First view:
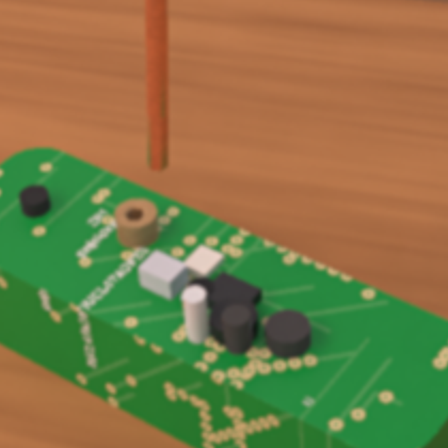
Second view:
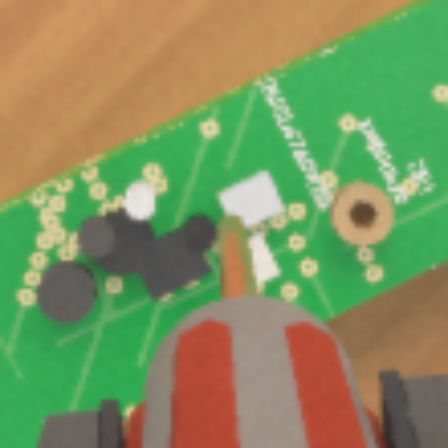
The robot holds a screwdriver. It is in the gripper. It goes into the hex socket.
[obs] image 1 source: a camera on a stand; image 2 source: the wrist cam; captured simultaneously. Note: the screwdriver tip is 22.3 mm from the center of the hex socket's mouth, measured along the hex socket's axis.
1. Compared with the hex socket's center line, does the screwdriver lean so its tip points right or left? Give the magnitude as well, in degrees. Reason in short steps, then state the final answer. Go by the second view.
Tip at (232, 227)
50 mm back along its center line: (247, 368)
If it were straight, that would be at (265, 307)
The difference has a component of 17.8 px left
At about 14.08 px/mm, that's 17.8 / 14.08 = 1.3 mm
Its tail end leans asin(1.3 / 50) = 1° that way, so its tip points right
Final answer: right, 1 degree
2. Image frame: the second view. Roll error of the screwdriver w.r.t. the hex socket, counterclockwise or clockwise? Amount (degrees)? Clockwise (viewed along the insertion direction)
Hard to tell from this view: somewhere between 26 degrees clockwise and 9 degrees counterclockwise. I'd look again from closer, or from another side.
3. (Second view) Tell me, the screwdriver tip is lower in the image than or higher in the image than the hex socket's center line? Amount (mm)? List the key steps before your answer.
Tip at (232, 227), hex socket at (363, 215)
Gap along the axis ≈ 22.3 mm
Pushed straight in, it lands at (223, 205)
Its miss has a component of 11.4 px up in the image
Scale that way ≈ 8.72 px/mm
Offset = 11.4 / 8.72 = 1.3 mm
Final answer: higher, 1.3 mm
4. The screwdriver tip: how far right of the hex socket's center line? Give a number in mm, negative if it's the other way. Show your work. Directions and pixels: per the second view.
Tip at (232, 227), hex socket at (363, 215)
Gap along the axis ≈ 22.3 mm
Pushed straight in, it lands at (223, 205)
Its miss has a component of 140.2 px left
Scale that way ≈ 8.73 px/mm
Offset = 140.2 / 8.73 = 16.1 mm
Final answer: -16.1
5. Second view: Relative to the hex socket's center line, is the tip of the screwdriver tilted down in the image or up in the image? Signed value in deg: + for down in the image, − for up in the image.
-5
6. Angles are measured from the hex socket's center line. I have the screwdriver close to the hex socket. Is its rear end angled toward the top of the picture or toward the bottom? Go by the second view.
Bottom
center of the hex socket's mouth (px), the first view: (135, 213)
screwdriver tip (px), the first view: (158, 166)
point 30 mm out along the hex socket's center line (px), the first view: (114, 66)
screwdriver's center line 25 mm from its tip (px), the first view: (156, 25)
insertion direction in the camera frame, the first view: [0.09, 0.78, 0.62]
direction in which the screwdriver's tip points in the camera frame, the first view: [0.00, 0.79, 0.61]
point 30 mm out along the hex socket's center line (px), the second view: (402, 248)
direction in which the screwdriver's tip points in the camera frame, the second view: [-0.05, -0.18, 0.98]
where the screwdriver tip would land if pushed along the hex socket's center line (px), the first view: (172, 274)
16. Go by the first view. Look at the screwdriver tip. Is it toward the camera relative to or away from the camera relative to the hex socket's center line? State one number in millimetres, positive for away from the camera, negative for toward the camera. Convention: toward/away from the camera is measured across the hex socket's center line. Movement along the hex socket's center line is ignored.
-15.5
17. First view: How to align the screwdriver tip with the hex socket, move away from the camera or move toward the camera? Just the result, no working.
away
